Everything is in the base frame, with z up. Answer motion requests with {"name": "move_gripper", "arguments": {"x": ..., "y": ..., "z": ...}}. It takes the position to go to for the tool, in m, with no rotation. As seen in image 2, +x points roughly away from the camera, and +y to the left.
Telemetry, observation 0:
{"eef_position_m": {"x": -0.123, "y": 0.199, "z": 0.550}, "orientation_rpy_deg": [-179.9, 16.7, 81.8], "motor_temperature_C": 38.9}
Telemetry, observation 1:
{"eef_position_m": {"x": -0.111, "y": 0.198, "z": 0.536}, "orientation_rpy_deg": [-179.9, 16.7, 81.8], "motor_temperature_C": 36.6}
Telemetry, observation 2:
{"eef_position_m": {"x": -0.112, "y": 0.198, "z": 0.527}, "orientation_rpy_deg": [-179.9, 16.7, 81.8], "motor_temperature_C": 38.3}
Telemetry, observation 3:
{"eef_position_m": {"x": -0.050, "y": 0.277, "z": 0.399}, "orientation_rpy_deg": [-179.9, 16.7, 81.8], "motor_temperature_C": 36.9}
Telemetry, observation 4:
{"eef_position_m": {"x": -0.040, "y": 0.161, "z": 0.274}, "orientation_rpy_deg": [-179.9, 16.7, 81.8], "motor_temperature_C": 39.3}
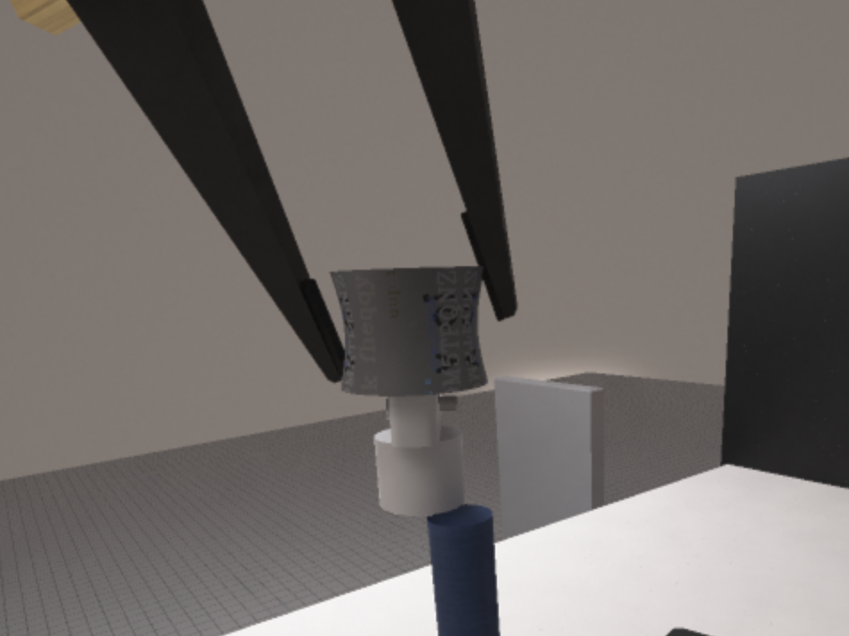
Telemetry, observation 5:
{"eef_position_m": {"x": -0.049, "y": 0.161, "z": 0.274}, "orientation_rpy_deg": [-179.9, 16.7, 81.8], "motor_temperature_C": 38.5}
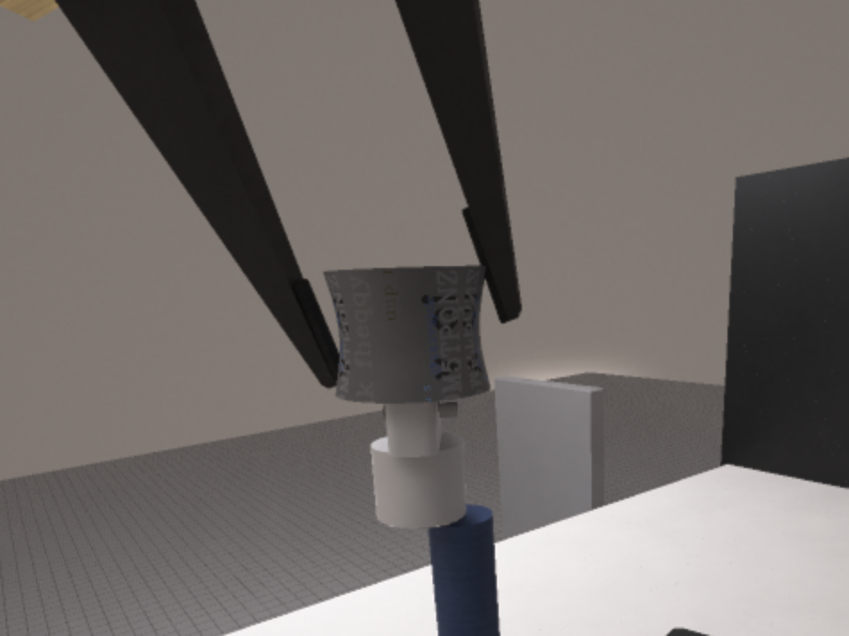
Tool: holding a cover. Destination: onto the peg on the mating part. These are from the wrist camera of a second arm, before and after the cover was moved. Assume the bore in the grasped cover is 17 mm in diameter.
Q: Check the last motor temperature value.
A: 38.5 C
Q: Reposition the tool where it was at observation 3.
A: {"name": "move_gripper", "arguments": {"x": -0.050, "y": 0.277, "z": 0.399}}
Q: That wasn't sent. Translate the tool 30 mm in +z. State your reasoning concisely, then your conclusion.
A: Now at {"x": -0.049, "y": 0.161, "z": 0.274}
Move by {"x": 0.000, "y": 0.000, "z": 0.030}
x: -0.049 + 0.000 = -0.049
y: 0.161 + 0.000 = 0.161
z: 0.274 + 0.030 = 0.304
=> {"name": "move_gripper", "arguments": {"x": -0.049, "y": 0.161, "z": 0.304}}
